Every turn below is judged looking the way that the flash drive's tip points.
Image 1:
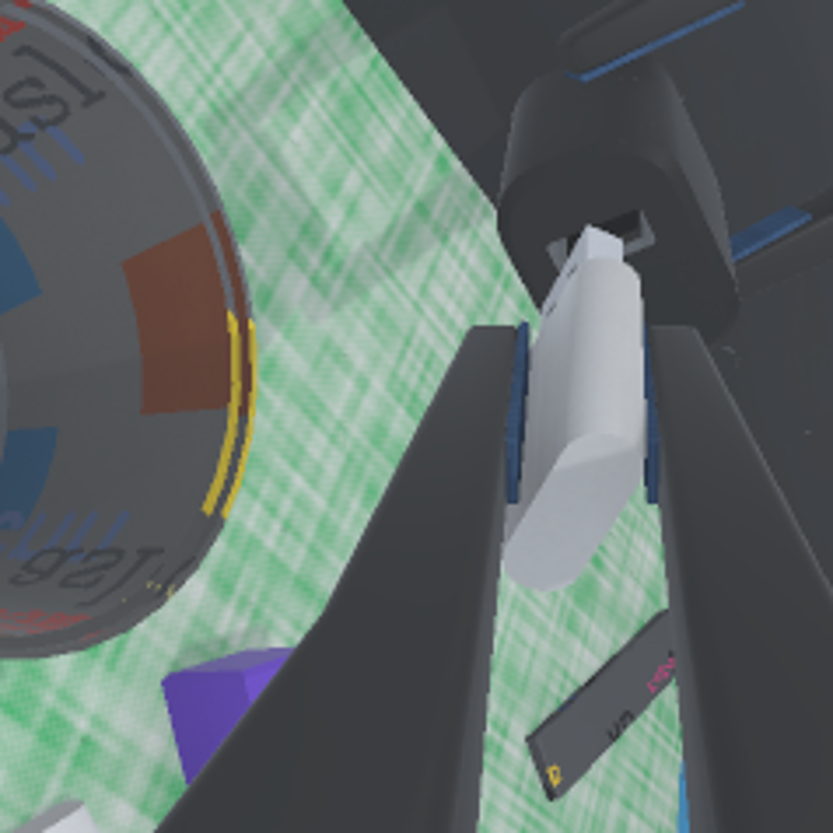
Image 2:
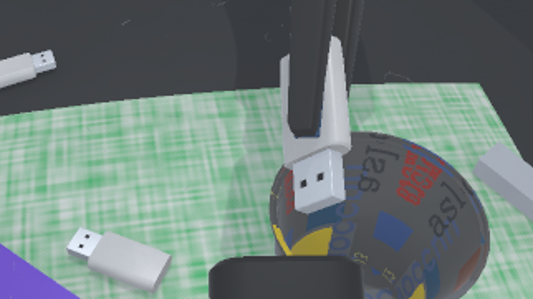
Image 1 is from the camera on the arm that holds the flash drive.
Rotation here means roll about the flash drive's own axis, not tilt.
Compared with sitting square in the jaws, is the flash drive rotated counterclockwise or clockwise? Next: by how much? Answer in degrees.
26° clockwise
